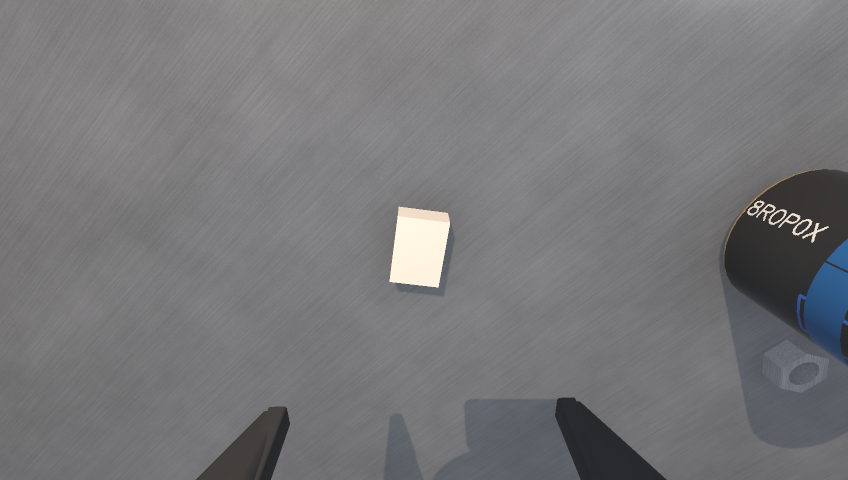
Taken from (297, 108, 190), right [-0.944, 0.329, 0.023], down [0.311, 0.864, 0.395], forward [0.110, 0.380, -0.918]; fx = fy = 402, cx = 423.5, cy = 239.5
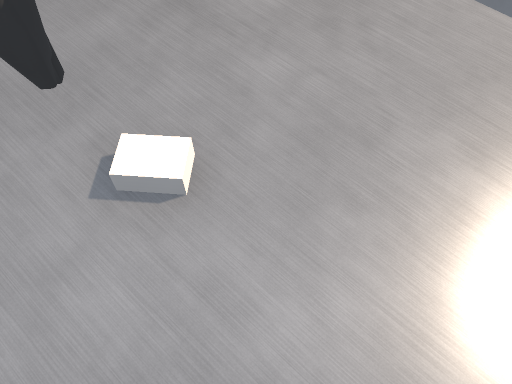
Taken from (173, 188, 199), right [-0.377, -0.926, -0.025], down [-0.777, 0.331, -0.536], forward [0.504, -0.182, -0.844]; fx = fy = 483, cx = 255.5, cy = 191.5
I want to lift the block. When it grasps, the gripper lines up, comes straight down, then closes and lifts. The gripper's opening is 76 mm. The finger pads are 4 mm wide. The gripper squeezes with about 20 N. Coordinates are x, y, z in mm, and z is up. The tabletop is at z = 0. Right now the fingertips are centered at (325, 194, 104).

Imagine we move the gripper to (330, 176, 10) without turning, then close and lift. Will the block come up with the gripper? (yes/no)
yes

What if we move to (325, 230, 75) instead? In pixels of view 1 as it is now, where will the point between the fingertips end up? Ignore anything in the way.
(452, 418)

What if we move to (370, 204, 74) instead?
(316, 398)
